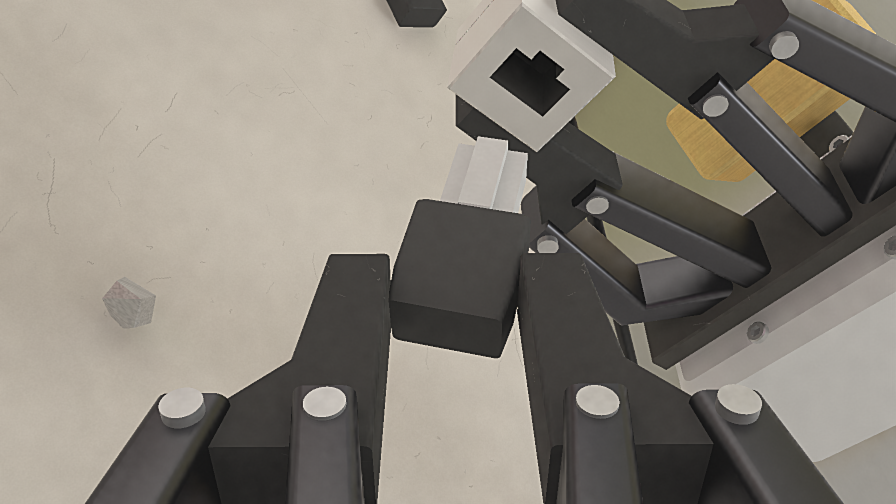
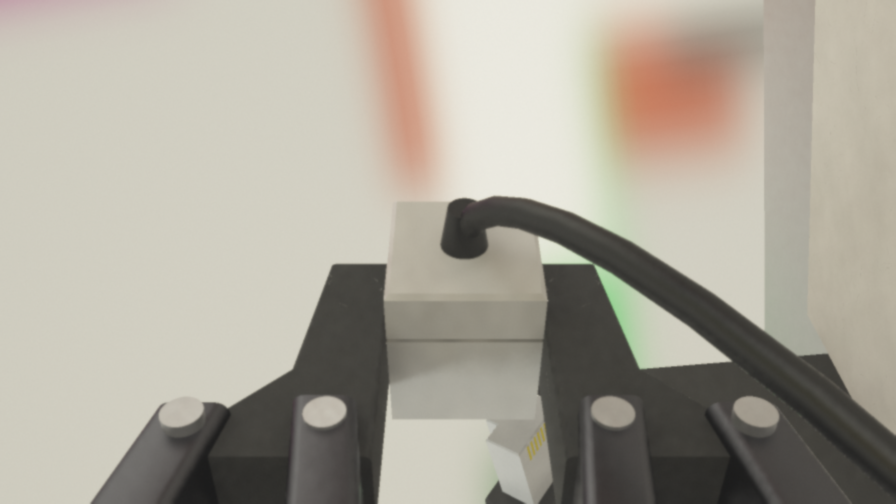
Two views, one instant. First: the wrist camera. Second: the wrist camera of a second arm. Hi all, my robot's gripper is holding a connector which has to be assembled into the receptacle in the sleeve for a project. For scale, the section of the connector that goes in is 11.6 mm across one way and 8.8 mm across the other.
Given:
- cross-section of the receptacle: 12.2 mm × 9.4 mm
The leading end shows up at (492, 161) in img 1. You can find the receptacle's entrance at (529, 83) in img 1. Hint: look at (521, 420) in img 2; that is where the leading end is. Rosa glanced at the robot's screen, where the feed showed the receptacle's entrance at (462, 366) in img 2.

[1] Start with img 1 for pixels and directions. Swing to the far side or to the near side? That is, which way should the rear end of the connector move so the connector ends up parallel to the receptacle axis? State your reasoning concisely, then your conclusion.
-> Leading end at (492, 161)
30 mm back along its center line: (451, 306)
If it were straight, that would be at (481, 284)
The difference has a component of 28.2 px to the far side
At about 4.99 px/mm, that's 28.2 / 4.99 = 5.7 mm
Its rear end leans asin(5.7 / 30) = 11° that way, so its leading end points to the near side
Final answer: Near side

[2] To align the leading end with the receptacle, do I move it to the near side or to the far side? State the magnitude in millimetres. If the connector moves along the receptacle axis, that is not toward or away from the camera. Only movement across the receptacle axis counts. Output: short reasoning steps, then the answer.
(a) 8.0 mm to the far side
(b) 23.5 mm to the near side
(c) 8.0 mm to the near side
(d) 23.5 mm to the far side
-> Img 1: leading end at (492, 161), receptacle at (529, 83)
Img 2: leading end at (521, 420), receptacle at (462, 366)
Let g be the gap along the axis, d the offset away from img 1's camera, and s the offset to the right in img 1
s ≈ -5.4 mm
In img 1 it looks 12.9 mm out along the axis: 0.49 g + 0.87 d + 0.03 s = 12.9
In img 2 it looks 9.7 mm across the axis (right is positive): 0.82 d - 0.58 s = 9.7
Solving: g = 12.4 mm, d = 8.0 mm
Final answer: c

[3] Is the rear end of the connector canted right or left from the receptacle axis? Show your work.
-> Leading end at (492, 161)
30 mm back along its center line: (451, 306)
If it were straight, that would be at (481, 284)
The difference has a component of 30.0 px left
At about 7.0 px/mm, that's 30.0 / 7.0 = 4.3 mm
Its rear end leans asin(4.3 / 30) = 8° that way, so its leading end points right
Final answer: Left

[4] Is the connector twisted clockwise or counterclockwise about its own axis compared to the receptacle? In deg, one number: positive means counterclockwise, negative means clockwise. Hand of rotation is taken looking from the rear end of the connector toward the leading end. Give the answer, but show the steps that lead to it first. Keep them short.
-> Across its leading end, its midline runs from (459, 156) to (527, 166)
Matched to the receptacle, that would run from (465, 142) to (519, 179)
So it's rolled about 37° counterclockwise
Final answer: 37
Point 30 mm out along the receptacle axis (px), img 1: (526, 187)
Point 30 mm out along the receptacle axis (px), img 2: (460, 482)
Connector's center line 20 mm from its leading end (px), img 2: (541, 490)
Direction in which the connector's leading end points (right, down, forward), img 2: [-0.24, -0.75, -0.62]
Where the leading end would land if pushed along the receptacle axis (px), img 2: (526, 369)
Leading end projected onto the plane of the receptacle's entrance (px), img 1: (496, 122)
